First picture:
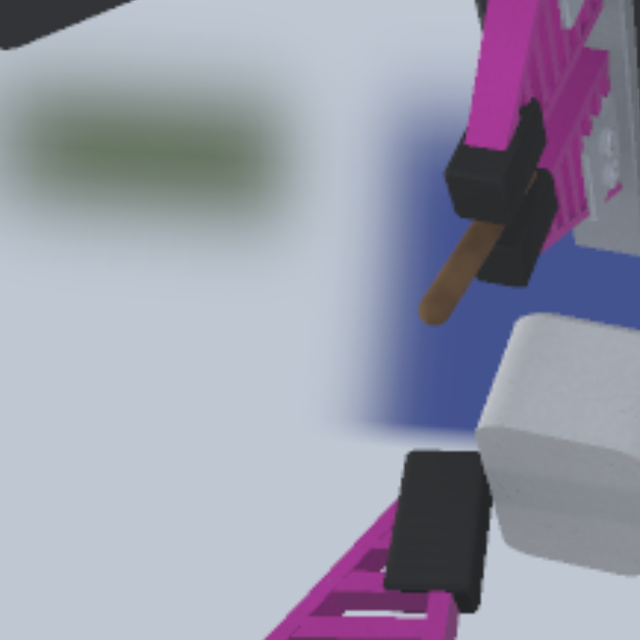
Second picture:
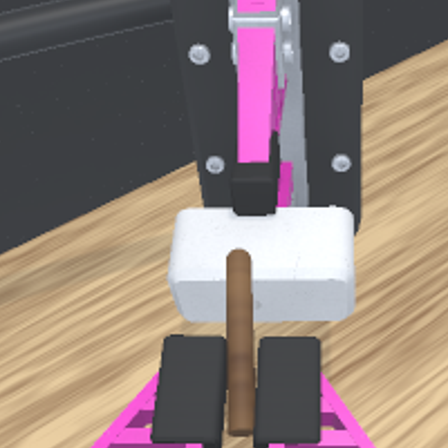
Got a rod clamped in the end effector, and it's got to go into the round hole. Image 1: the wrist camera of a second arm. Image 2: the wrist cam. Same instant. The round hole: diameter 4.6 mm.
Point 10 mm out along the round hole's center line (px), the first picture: (629, 320)
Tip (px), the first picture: (427, 321)
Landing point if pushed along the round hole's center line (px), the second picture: (240, 228)
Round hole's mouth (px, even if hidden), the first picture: (611, 385)
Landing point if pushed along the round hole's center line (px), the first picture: (415, 350)

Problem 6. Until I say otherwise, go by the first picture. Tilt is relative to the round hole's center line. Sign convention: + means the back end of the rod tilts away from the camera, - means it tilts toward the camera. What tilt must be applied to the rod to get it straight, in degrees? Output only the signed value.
-3
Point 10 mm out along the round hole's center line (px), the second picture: (246, 350)
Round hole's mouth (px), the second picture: (249, 304)
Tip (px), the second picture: (238, 250)
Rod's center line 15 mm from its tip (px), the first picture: (477, 242)

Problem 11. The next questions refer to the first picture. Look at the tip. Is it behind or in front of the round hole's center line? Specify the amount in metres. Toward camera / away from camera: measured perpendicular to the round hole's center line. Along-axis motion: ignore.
Behind, 0.0079 m

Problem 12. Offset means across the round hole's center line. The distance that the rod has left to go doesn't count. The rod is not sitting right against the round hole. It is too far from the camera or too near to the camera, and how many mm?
Too far from the camera, by 7.9 mm.
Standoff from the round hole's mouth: 0.0045 m

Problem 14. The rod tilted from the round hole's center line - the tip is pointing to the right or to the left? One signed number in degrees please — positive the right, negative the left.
-8

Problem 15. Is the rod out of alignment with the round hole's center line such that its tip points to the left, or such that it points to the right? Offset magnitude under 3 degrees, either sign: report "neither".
Left
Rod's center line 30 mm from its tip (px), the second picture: (242, 428)

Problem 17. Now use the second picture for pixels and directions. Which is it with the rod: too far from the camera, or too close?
Too close to the camera, 25.6 mm.
